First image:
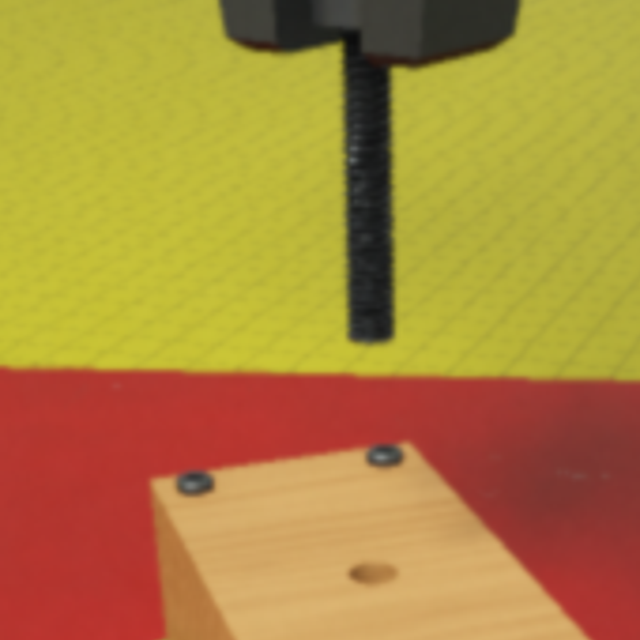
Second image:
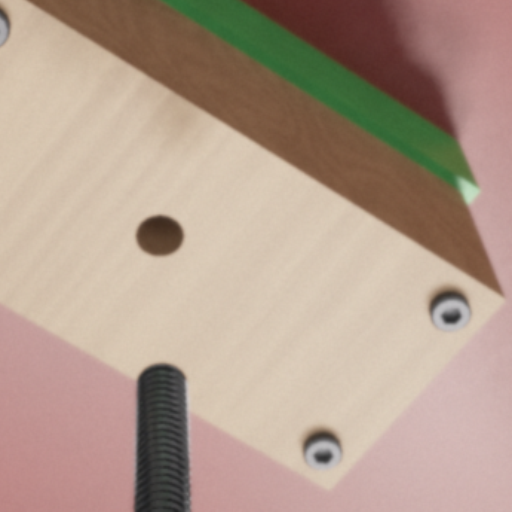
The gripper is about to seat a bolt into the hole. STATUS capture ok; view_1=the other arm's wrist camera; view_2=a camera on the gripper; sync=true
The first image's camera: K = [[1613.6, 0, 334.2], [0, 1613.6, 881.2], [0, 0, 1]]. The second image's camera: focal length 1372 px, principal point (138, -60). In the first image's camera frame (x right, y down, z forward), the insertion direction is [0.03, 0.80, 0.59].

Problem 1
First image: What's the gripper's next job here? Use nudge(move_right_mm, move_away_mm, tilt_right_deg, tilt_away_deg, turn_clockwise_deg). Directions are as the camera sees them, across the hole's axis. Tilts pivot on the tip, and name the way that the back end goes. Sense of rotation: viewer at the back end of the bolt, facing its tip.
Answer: nudge(-0.2, -0.1, 0, -1, 0)
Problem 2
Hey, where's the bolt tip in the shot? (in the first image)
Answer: (370, 338)
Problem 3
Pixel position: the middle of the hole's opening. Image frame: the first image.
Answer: (373, 573)
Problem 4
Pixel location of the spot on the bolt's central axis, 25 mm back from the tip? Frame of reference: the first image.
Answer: (367, 105)
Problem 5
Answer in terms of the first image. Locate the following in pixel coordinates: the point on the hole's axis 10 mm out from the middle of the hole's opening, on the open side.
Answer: (372, 499)
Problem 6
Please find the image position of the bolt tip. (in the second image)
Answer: (162, 382)
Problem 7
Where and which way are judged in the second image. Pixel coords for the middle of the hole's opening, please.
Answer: (159, 235)
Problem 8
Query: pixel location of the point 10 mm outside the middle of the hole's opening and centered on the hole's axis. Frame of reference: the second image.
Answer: (160, 280)
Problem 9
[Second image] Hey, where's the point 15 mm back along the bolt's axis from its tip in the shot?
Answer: (162, 477)
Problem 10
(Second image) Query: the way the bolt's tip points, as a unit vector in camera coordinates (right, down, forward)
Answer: [0.02, -0.34, 0.94]
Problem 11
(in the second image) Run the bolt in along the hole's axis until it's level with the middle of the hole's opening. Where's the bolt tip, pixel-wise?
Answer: (160, 234)
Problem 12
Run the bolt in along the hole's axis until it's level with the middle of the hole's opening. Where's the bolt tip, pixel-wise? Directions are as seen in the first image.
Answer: (375, 572)
